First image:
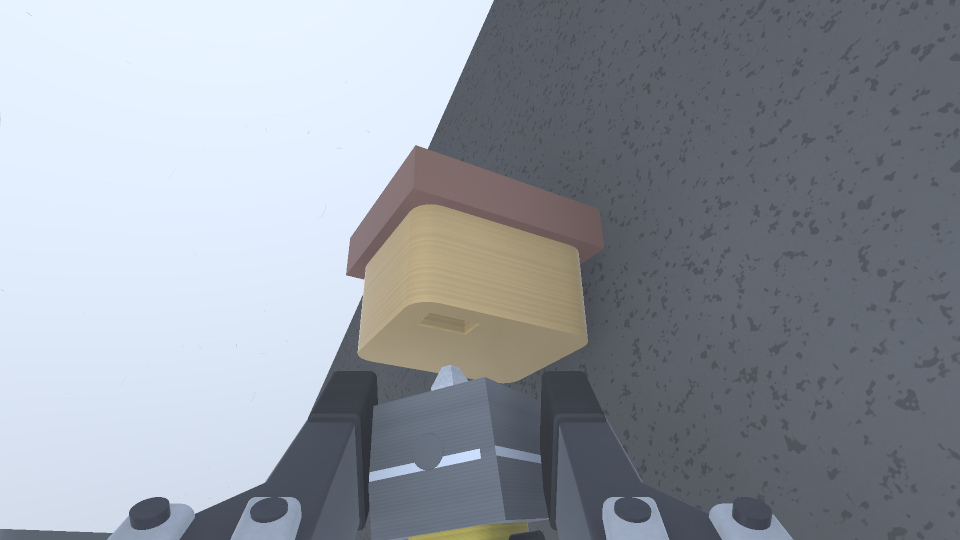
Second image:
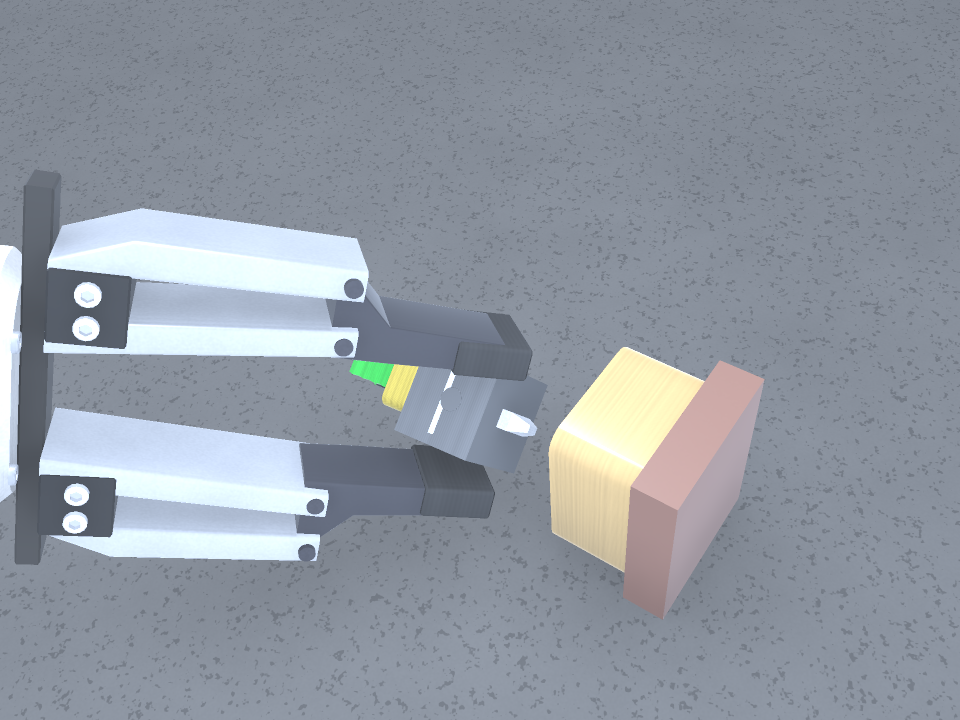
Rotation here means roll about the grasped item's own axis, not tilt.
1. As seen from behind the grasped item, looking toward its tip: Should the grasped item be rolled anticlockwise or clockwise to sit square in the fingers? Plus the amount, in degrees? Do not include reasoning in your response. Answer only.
clockwise, 26°
